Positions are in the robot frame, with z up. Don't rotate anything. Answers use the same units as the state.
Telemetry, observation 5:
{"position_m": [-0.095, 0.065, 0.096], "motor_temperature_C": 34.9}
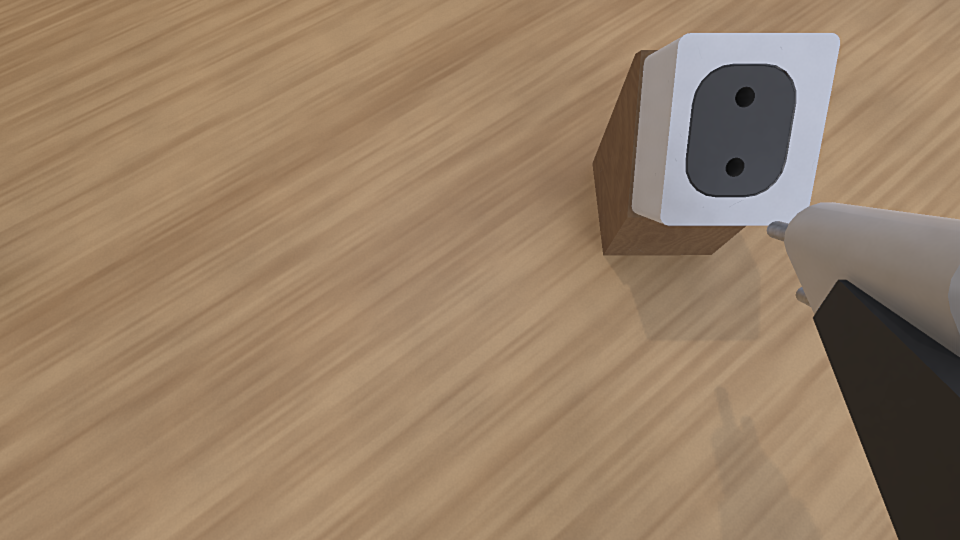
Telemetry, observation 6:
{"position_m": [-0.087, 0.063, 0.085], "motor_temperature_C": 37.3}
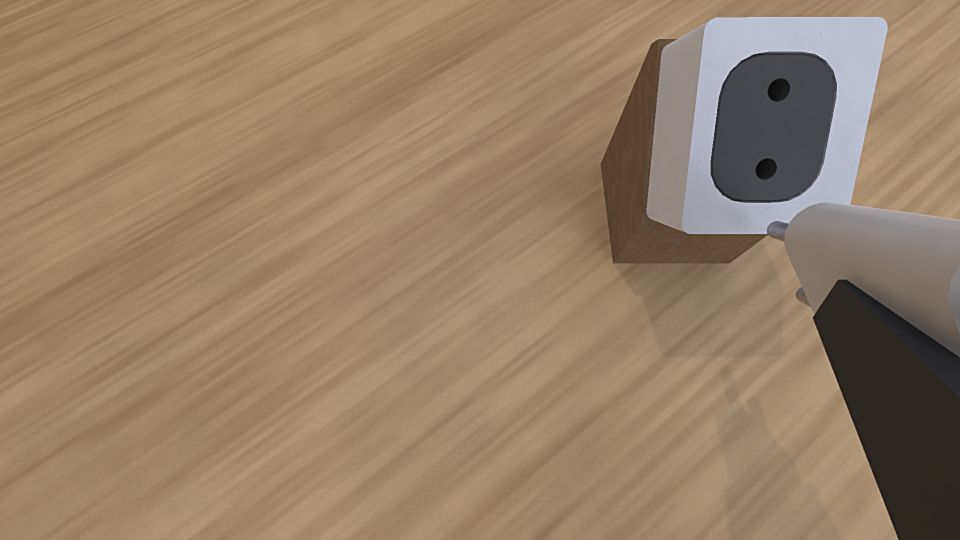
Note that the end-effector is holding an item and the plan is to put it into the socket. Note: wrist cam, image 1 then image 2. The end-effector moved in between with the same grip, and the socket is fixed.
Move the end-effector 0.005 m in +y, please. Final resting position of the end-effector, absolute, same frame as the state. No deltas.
[-0.087, 0.068, 0.085]
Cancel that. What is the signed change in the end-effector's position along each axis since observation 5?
[0.008, -0.002, -0.011]
